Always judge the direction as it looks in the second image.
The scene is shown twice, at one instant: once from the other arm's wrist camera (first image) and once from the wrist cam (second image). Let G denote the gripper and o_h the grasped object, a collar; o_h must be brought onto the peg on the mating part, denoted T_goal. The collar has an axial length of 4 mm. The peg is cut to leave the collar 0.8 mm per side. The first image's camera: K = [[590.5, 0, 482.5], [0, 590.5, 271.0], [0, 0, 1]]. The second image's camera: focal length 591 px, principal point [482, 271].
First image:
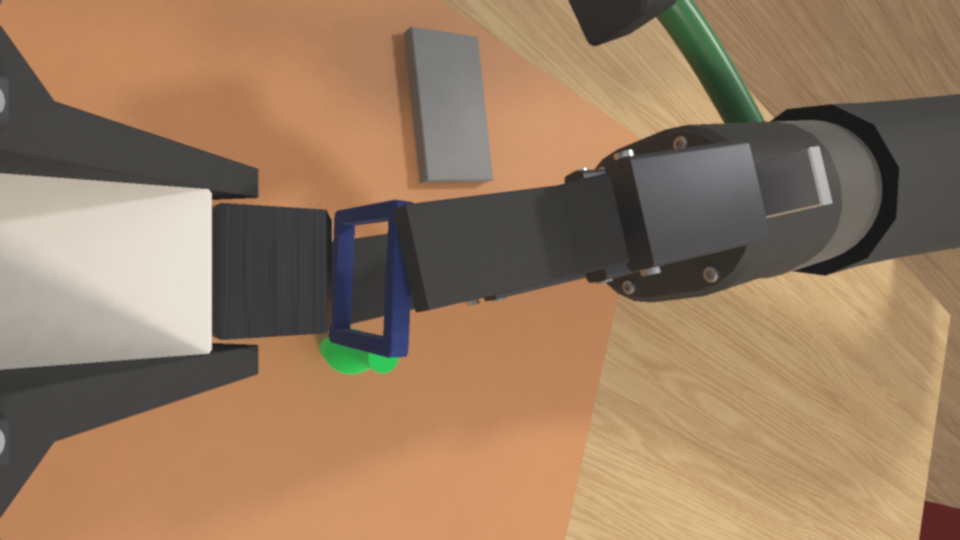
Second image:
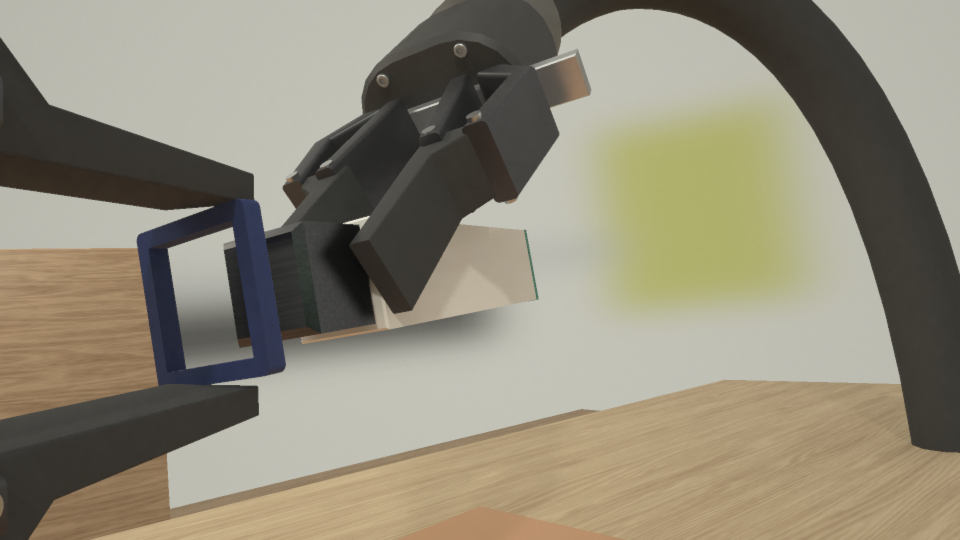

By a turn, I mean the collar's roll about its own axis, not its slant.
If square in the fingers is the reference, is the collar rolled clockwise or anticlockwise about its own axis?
anticlockwise
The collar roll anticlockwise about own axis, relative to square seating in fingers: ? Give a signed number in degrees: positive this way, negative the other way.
8
